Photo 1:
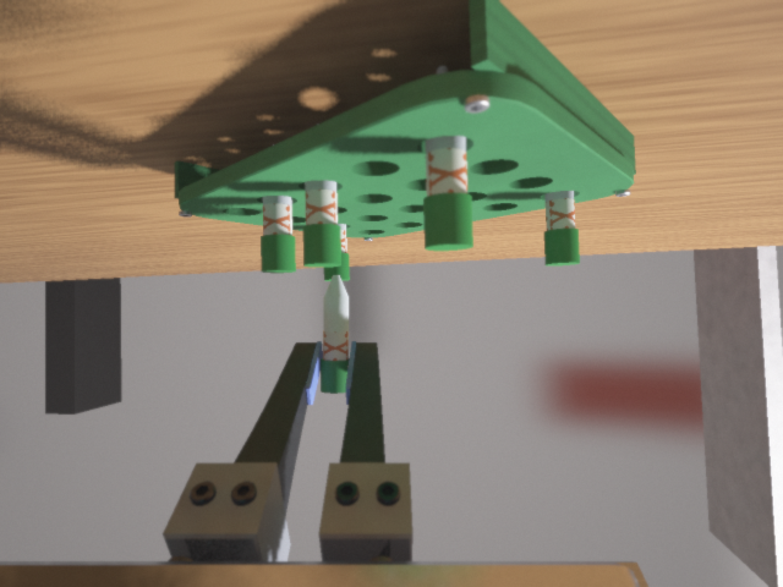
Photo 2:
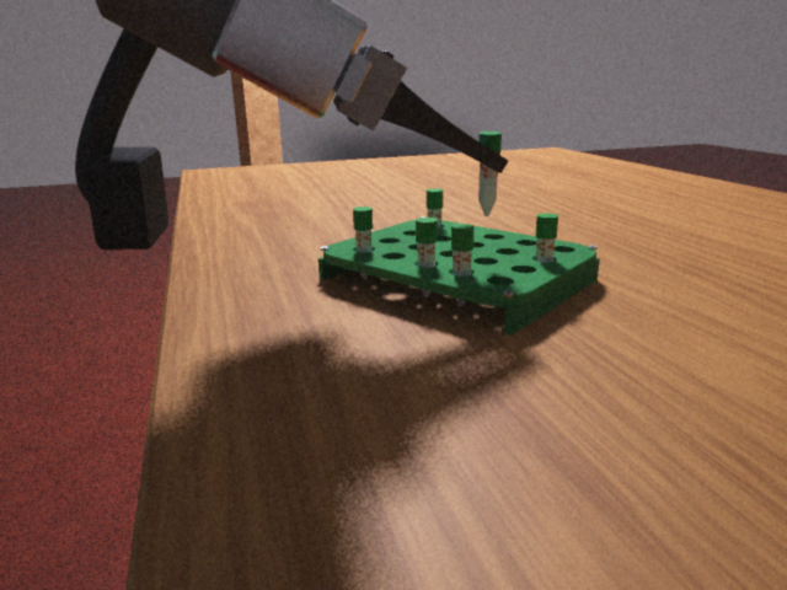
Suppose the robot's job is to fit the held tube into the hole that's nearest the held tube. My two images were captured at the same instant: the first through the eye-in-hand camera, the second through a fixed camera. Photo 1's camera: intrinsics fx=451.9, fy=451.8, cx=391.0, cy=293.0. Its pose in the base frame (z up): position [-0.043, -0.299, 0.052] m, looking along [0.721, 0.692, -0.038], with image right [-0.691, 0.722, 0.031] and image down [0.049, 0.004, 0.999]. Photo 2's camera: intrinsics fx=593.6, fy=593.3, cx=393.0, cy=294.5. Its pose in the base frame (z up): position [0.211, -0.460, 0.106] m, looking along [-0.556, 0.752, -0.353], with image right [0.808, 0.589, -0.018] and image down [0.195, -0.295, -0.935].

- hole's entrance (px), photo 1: (329, 210)
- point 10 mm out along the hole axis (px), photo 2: (486, 241)
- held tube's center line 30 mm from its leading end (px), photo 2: (489, 152)
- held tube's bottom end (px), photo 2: (486, 215)
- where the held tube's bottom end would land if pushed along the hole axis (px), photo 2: (484, 260)
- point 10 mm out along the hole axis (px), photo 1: (330, 239)
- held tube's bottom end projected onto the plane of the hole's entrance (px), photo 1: (334, 210)
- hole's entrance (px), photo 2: (485, 261)
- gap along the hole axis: 22 mm
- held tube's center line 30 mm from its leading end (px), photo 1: (335, 364)
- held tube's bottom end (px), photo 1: (336, 275)
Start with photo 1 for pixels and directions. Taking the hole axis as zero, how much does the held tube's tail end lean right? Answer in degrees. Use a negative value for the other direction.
-2
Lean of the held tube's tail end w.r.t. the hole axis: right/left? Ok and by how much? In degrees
left, 2°
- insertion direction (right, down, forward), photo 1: [-0.03, -1.00, 0.04]
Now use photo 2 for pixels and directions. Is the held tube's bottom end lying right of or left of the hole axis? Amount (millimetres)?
0 mm
